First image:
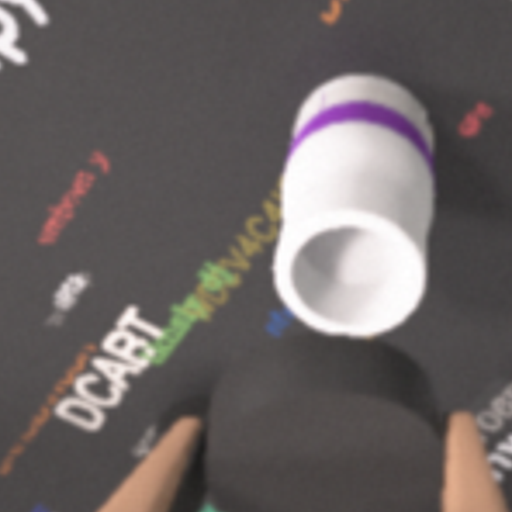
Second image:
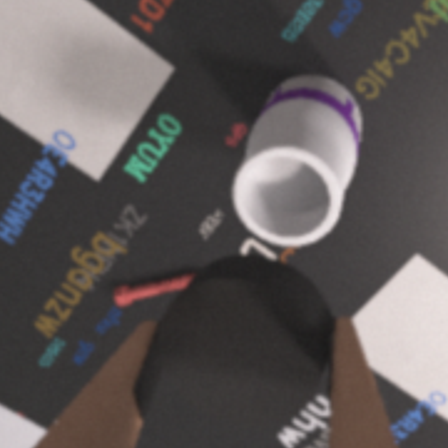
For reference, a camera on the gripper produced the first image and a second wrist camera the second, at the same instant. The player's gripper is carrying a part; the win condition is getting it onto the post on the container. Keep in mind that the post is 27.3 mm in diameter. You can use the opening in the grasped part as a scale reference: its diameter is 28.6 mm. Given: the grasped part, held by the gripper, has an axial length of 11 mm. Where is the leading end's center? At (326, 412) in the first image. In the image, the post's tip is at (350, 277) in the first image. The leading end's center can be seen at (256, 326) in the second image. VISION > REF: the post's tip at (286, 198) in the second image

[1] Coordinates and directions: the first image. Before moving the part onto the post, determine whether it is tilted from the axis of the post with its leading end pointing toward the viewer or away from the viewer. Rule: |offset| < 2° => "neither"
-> Toward

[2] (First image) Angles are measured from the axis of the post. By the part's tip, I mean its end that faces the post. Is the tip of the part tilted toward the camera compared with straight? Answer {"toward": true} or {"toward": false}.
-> {"toward": true}

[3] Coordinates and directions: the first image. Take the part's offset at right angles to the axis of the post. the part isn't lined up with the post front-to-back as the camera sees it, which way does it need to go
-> back, away from the camera

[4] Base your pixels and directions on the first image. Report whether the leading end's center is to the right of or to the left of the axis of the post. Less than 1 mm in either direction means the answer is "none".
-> Left

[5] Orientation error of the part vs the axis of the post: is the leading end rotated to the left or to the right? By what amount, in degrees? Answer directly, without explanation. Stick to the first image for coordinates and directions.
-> Left, 6°
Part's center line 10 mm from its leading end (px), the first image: (328, 466)
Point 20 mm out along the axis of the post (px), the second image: (273, 235)
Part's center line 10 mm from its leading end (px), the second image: (241, 351)
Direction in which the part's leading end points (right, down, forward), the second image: [0.13, -0.42, 0.90]
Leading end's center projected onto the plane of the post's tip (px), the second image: (289, 223)
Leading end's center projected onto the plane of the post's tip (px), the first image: (345, 245)

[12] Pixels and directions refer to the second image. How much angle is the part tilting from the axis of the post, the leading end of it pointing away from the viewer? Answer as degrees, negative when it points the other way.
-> 4

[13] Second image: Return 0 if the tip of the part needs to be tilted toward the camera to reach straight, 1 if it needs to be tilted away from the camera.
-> 0
